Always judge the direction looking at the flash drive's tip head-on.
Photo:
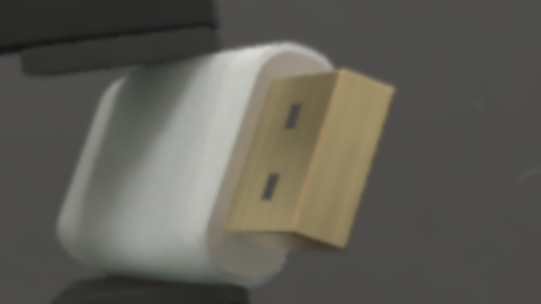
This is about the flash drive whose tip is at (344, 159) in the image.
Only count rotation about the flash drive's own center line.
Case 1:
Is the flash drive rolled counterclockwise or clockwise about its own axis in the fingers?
clockwise
